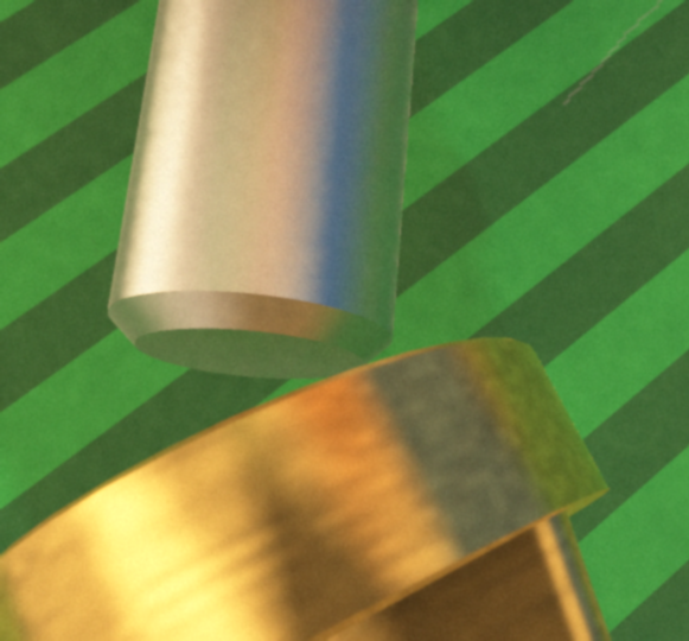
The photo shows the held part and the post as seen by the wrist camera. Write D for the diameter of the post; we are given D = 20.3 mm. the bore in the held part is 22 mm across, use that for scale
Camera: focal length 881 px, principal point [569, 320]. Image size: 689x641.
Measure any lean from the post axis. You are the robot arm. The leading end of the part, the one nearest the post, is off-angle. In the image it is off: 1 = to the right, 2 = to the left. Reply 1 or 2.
2

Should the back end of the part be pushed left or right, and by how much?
Left, 28°

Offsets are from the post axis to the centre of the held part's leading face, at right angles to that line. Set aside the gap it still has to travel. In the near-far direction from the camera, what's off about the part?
It's too near the camera.

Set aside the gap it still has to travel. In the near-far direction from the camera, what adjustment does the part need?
Move it farther from the camera.

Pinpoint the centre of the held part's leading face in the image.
[287, 477]

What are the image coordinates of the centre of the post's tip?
[253, 356]

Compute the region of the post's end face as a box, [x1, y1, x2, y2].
[134, 328, 363, 378]

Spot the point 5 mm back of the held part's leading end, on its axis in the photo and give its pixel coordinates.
[326, 563]

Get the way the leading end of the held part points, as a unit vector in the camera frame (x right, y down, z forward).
[-0.47, -0.85, 0.22]

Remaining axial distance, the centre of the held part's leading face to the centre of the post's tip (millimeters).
10.5 mm

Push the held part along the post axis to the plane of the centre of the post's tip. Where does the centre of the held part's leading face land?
[306, 289]

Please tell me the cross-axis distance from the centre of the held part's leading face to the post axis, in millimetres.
19.5 mm
